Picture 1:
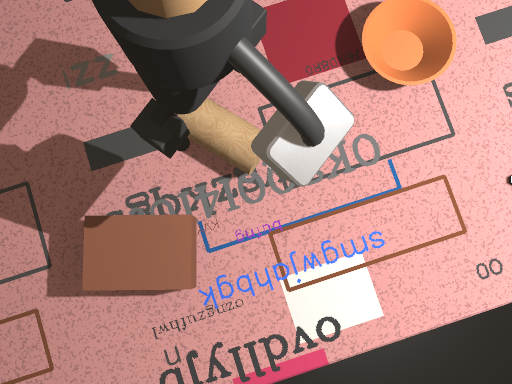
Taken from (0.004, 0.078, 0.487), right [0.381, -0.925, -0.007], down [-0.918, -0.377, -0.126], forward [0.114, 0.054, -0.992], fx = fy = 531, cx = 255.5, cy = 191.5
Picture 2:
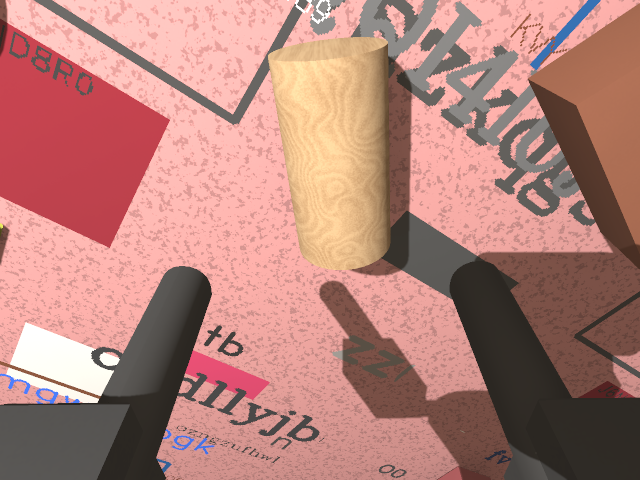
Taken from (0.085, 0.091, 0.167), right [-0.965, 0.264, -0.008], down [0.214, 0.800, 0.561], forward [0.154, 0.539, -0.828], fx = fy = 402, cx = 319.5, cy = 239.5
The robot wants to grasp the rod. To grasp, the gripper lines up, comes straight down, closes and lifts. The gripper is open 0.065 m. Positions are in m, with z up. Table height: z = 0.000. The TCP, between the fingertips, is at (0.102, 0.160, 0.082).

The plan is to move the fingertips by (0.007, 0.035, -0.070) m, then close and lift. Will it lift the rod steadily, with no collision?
No.

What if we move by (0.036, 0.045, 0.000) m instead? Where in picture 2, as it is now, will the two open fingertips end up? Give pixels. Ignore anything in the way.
(169, 398) and (354, 396)

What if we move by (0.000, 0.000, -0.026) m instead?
(230, 231) and (428, 228)

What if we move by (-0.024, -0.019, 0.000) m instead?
(270, 207) and (541, 201)

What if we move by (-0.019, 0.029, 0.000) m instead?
(306, 341) and (519, 338)

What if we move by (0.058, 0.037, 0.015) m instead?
(80, 438) and (284, 436)
